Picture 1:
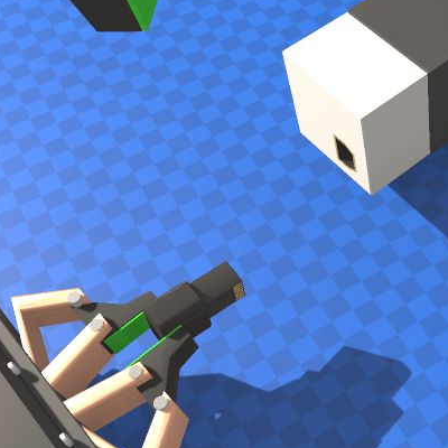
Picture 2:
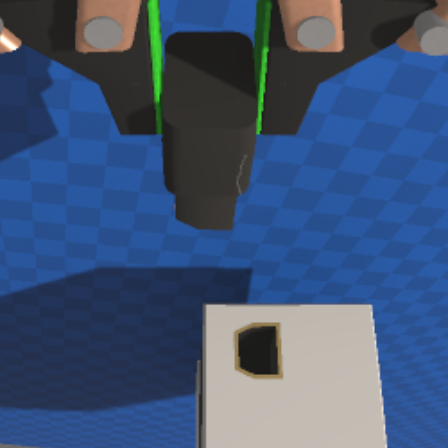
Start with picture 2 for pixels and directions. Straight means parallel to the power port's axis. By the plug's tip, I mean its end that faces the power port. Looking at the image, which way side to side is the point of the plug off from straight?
Left
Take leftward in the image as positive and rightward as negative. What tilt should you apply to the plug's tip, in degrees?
-2°
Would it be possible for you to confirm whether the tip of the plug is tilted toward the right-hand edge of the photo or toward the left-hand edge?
It is tilted toward the left-hand edge.
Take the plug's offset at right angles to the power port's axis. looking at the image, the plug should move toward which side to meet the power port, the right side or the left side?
the right side
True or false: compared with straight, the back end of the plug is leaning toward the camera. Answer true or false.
true
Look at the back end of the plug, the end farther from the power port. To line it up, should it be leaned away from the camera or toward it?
Away
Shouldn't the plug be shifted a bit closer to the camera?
Yes
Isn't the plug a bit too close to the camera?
No
